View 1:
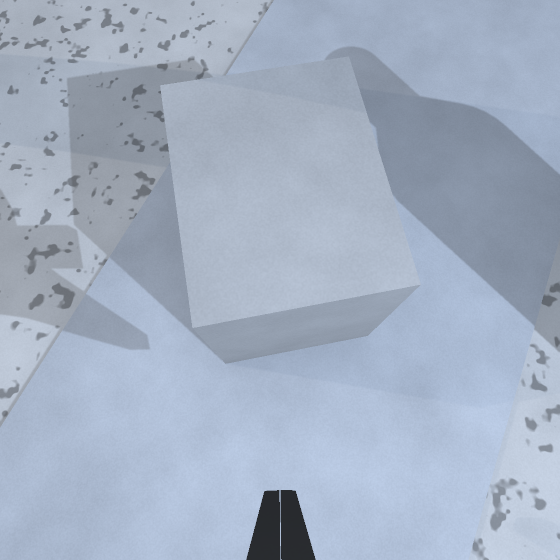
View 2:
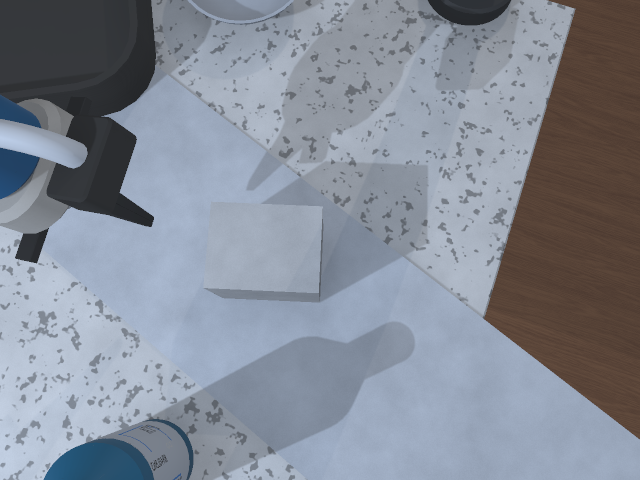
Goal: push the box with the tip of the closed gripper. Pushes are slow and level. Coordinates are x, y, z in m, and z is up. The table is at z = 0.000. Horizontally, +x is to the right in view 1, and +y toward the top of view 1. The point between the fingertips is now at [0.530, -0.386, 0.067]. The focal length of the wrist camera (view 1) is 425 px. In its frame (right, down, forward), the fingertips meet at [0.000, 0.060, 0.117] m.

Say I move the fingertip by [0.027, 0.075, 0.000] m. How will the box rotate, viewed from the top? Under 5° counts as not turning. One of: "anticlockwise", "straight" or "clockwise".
anticlockwise
